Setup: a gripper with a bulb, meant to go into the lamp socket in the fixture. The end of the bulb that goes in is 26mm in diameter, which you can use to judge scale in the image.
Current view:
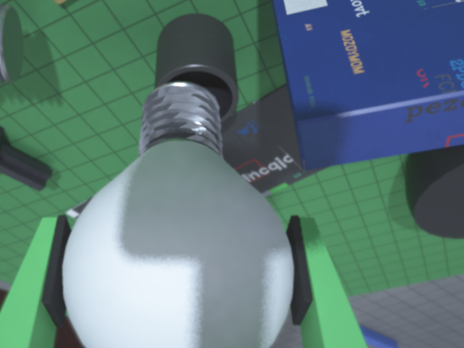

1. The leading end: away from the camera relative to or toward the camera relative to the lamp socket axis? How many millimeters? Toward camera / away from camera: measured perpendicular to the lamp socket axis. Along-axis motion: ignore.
Toward, 10.2 mm
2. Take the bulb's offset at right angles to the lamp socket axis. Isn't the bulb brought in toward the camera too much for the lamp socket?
Yes
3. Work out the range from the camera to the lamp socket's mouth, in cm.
17.9 cm
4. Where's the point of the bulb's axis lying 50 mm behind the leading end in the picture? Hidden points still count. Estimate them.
(179, 240)
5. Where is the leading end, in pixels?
(181, 110)
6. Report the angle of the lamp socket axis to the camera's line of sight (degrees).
42 deg
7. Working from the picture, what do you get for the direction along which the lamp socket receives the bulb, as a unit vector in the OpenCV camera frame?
[-0.02, -0.80, 0.60]
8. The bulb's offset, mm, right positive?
-5.3 mm
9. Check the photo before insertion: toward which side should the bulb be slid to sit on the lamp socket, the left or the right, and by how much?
The right, 5.3 mm
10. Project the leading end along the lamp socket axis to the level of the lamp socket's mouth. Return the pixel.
(181, 77)
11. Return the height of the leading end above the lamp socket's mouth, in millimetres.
16.4 mm
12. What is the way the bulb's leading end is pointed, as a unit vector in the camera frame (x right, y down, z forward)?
[-0.02, -0.80, 0.60]
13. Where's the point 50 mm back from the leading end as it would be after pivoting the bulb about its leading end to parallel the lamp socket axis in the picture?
(179, 240)
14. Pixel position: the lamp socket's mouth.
(196, 100)
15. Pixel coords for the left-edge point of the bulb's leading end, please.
(145, 110)
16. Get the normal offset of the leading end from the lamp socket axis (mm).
11.5 mm
